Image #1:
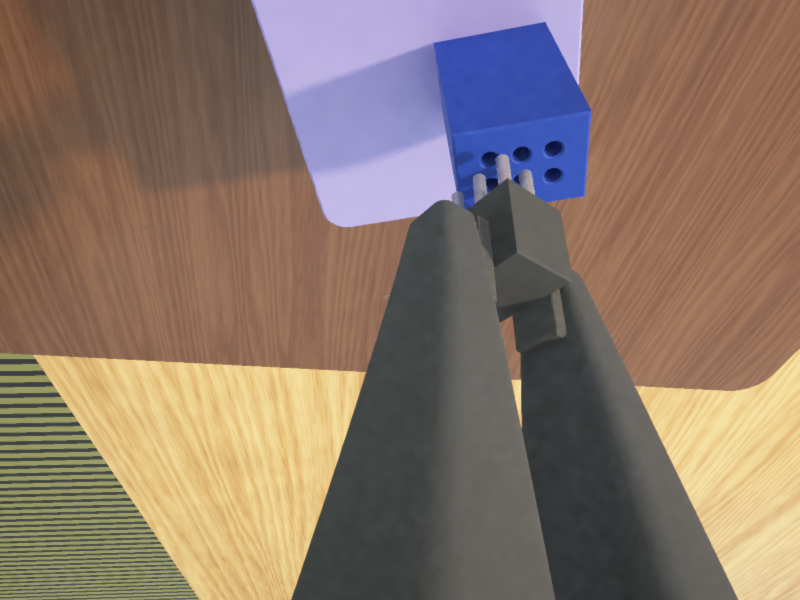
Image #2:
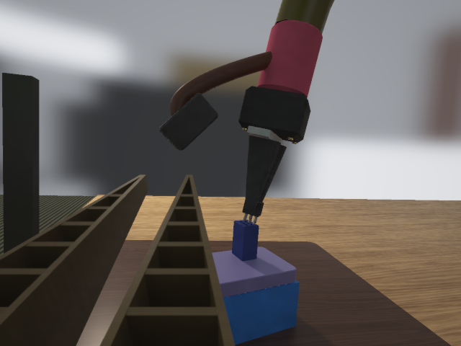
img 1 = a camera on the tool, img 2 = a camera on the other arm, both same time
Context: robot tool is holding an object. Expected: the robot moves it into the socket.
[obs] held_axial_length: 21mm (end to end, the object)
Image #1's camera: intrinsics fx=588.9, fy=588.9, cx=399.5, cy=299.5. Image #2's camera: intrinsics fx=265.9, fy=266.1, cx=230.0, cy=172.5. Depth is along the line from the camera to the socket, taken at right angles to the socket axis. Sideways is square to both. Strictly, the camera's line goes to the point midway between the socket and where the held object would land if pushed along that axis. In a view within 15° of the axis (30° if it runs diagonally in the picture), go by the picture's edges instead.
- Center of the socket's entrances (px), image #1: (521, 168)
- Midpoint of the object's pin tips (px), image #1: (490, 185)
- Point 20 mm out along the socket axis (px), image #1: (548, 250)
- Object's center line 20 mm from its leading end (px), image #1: (501, 287)
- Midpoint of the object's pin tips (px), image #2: (249, 221)
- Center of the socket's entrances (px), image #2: (246, 223)
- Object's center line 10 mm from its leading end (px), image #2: (252, 212)
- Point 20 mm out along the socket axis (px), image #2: (247, 203)
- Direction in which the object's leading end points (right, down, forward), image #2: [-0.23, 0.97, 0.08]
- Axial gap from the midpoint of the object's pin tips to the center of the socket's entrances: 2.6 mm
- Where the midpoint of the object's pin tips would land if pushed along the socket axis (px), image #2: (249, 224)
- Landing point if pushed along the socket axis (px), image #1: (488, 175)
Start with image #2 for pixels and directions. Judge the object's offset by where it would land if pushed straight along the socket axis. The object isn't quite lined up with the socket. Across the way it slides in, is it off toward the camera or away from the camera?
toward
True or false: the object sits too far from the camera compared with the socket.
False
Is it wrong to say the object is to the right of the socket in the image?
No
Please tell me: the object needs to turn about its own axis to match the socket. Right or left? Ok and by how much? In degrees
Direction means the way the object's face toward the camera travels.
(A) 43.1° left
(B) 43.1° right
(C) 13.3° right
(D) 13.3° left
A
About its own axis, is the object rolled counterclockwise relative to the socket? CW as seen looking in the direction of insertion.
Yes
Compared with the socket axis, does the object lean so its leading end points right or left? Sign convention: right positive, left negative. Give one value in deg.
-9.9
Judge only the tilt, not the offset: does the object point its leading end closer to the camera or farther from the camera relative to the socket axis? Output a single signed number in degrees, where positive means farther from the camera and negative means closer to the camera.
-0.9
